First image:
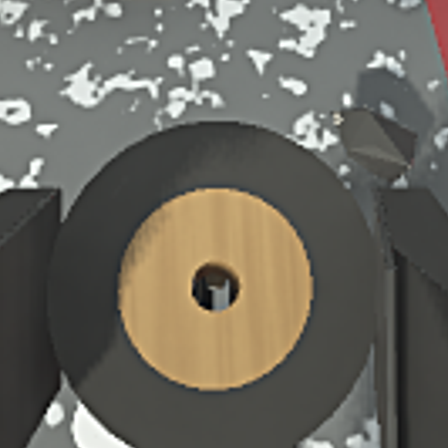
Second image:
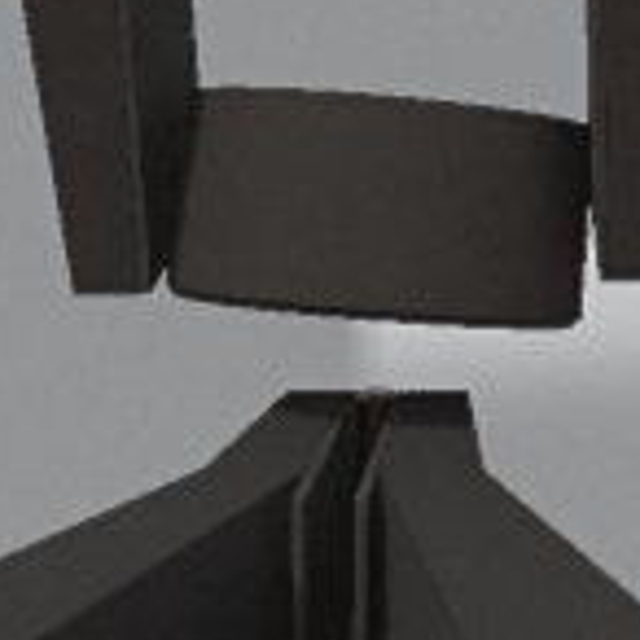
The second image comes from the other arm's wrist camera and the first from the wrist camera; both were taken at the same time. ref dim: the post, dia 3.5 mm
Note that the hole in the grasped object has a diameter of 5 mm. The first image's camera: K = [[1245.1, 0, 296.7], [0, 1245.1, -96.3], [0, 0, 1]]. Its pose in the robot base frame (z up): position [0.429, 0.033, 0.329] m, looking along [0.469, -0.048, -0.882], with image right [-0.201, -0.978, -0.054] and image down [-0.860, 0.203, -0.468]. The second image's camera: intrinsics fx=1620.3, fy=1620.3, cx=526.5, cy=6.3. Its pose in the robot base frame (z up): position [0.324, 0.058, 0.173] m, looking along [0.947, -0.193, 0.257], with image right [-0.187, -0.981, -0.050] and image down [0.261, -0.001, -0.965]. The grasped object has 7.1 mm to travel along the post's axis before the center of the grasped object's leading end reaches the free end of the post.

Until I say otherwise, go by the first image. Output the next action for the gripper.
Tilt the grasped object's tail end 4° to the left and 10° toward the bottom of the picture, pivoting on its leading end. Shift the grasped object 2 mm toward the top of the picture. Then push it straight on.
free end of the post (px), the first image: (216, 275)
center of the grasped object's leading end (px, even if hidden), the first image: (212, 297)
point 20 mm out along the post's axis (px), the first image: (205, 292)
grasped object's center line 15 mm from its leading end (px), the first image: (215, 287)
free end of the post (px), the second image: (376, 391)
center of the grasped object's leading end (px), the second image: (375, 310)
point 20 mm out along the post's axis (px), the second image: (377, 151)
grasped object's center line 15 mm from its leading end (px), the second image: (392, 128)
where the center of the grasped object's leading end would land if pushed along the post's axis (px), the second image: (374, 396)
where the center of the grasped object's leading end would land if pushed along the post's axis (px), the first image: (216, 291)
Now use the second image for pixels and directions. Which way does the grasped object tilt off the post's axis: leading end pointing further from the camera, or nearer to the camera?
nearer
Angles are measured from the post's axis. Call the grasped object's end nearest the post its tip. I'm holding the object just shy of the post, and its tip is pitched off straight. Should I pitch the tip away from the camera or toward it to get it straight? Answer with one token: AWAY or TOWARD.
AWAY
